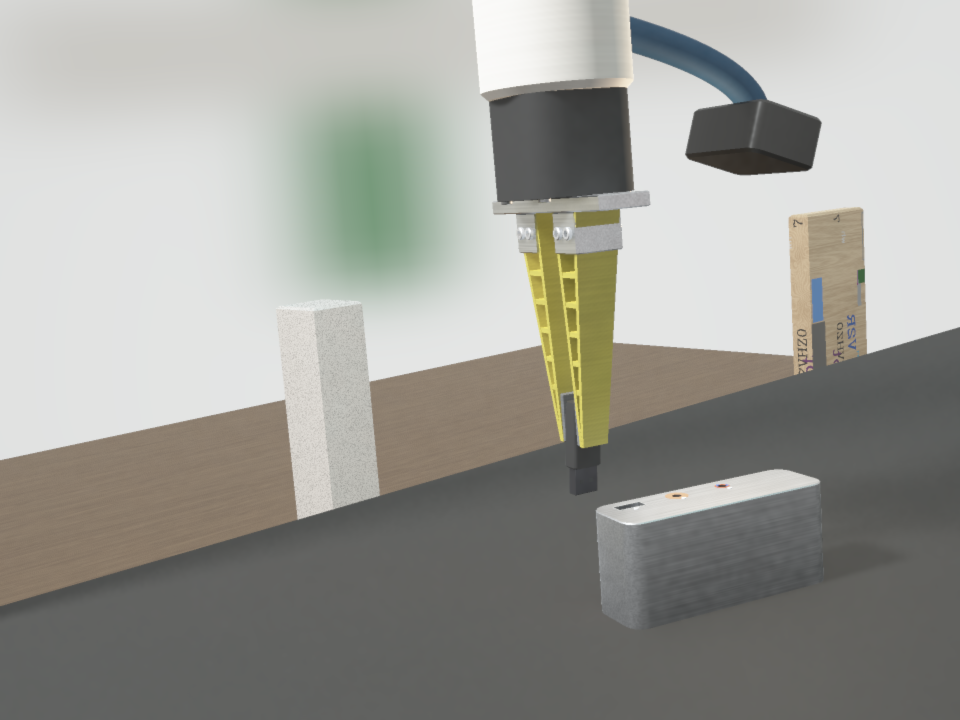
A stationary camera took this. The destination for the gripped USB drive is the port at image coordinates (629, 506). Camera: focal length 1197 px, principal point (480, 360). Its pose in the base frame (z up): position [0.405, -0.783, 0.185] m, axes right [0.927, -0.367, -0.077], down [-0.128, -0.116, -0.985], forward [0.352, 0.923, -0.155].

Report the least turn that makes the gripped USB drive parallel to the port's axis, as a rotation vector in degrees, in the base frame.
[-3, -2, 0]
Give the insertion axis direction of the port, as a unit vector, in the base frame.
[0.00, 0.00, -1.00]
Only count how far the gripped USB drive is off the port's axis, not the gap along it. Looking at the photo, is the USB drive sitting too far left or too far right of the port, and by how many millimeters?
Too far left, 19.0 mm
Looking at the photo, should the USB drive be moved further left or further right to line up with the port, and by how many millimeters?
Further right, 19.0 mm
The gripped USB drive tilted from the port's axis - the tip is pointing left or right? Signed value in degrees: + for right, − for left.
-3.1
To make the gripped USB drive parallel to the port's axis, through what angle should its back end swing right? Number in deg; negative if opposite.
-3.1
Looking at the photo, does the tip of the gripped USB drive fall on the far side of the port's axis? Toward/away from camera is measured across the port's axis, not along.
Yes
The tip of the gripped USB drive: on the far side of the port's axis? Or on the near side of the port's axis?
Far side
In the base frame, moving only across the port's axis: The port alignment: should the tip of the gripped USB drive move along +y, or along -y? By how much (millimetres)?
-y, 29.9 mm
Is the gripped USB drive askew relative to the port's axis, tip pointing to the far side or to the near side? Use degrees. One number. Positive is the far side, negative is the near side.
2.3
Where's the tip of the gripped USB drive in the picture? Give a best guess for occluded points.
(583, 491)
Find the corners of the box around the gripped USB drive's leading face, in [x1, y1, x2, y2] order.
[569, 488, 597, 495]
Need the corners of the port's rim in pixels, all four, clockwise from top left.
(613, 507), (639, 502), (645, 504), (619, 510)
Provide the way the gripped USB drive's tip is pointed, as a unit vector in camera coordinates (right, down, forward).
[0.03, 0.98, 0.20]
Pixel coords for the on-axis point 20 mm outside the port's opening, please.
(626, 459)
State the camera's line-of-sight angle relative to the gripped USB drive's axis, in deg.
72.2 deg
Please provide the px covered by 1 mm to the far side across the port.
0.7
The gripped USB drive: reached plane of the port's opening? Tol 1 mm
Yes
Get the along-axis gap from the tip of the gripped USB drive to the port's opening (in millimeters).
0.4 mm
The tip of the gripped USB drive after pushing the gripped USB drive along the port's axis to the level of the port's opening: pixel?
(583, 492)
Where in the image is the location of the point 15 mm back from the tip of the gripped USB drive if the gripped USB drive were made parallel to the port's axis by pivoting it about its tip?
(581, 458)
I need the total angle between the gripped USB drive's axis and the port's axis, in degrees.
3.8 deg
